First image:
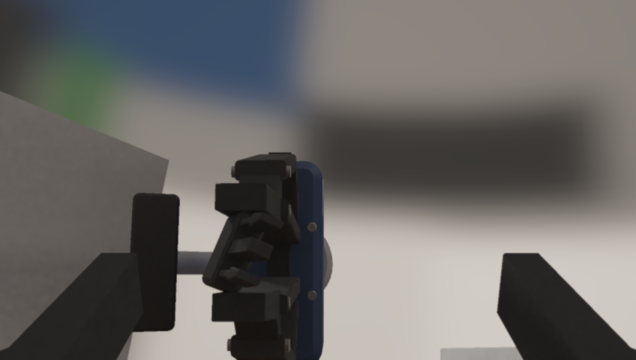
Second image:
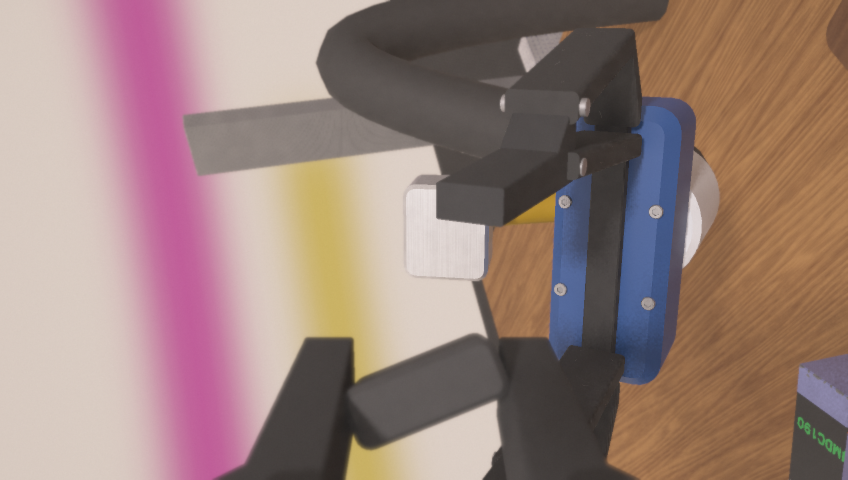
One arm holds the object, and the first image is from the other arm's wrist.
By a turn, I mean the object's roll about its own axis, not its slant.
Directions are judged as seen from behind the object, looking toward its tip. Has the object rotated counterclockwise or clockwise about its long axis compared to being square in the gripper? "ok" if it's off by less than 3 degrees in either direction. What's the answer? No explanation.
Counterclockwise
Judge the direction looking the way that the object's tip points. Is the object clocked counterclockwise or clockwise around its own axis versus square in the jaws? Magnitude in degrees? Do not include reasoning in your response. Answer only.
Counterclockwise, 21.8 degrees
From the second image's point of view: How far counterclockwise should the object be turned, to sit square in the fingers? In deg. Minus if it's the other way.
-21.8
